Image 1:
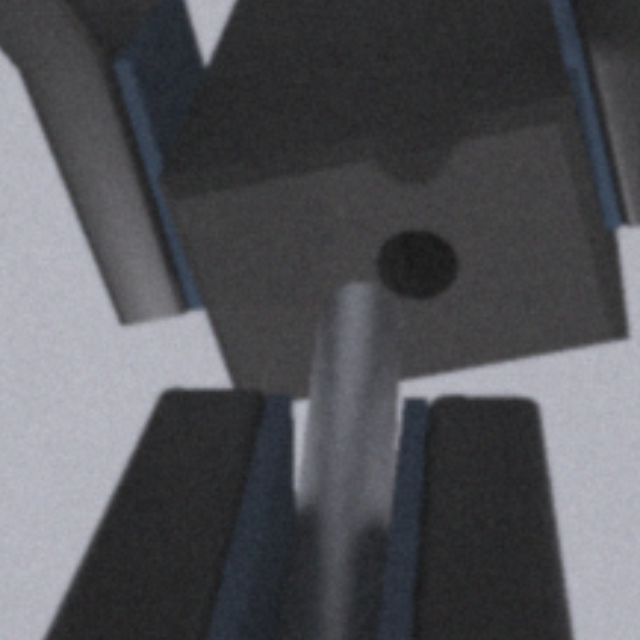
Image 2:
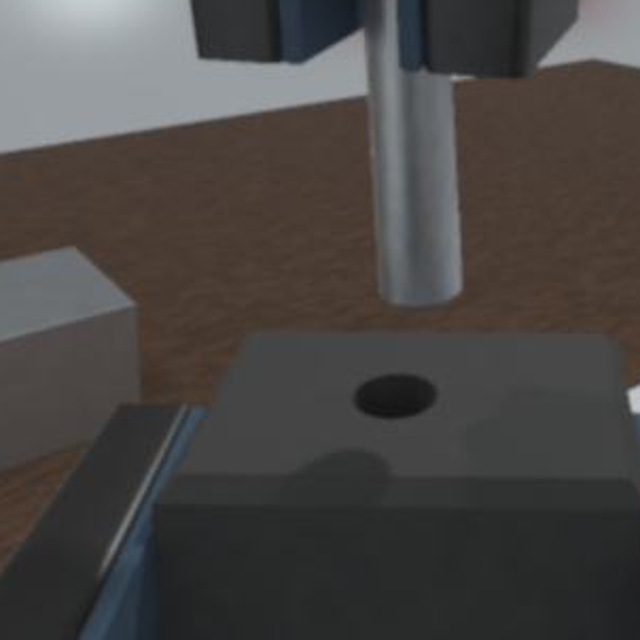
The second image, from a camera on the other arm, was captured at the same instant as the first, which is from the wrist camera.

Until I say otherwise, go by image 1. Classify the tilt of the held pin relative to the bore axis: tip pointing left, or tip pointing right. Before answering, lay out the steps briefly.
Tip at (361, 311)
30 mm back along its center line: (335, 610)
If it were straight, that would be at (314, 609)
The difference has a component of 21.1 px right
At about 15.52 px/mm, that's 21.1 / 15.52 = 1.4 mm
Its tail end leans asin(1.4 / 30) = 3° that way, so its tip points left
So: left
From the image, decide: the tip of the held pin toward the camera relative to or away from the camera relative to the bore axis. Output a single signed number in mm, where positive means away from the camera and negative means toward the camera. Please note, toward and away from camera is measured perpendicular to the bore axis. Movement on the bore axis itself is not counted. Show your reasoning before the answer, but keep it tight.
Image 1: tip at (361, 311), bore at (417, 265)
Image 2: tip at (421, 297), bore at (395, 395)
Let g be the gap along the axis, d the offset away from image 1's camera, and s the offset to the right in image 1
s ≈ -4.4 mm
In image 1 it looks 4.1 mm out along the axis: 0.58 g + 0.81 d + 0.02 s = 4.1
In image 2 it looks 7.6 mm out along the axis: 0.87 g + 0.44 d + 0.24 s = 7.6
Solving: g = 11.5 mm, d = -3.1 mm
So: -3.1
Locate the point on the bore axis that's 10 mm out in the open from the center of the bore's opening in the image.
(410, 335)
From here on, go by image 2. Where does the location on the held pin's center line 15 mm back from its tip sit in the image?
(411, 125)
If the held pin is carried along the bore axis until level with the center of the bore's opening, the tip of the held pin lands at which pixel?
(422, 424)
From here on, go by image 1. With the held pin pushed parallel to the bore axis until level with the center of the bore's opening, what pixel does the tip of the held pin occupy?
(374, 230)
